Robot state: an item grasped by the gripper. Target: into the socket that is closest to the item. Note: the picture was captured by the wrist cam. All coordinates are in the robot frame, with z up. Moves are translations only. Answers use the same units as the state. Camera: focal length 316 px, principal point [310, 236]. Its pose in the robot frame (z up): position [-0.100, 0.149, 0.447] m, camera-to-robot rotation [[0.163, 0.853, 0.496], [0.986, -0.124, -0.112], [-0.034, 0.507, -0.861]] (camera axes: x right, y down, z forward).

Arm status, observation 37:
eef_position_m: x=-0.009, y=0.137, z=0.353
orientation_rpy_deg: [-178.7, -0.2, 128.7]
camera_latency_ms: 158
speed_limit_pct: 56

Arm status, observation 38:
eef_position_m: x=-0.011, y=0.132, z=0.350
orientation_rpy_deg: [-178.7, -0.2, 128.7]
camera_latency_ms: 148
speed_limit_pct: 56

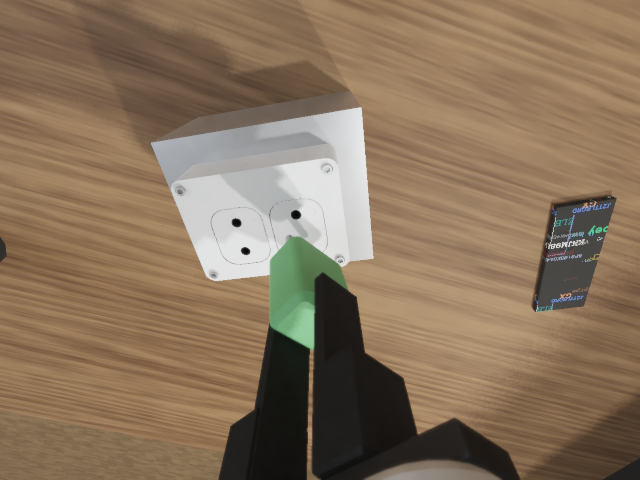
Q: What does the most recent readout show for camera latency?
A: 148 ms
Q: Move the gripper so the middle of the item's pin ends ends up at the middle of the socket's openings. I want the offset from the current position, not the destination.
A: x=-0.006, y=-0.002, z=-0.009
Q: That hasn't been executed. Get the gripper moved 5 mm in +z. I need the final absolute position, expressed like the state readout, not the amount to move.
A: x=-0.011, y=0.132, z=0.355
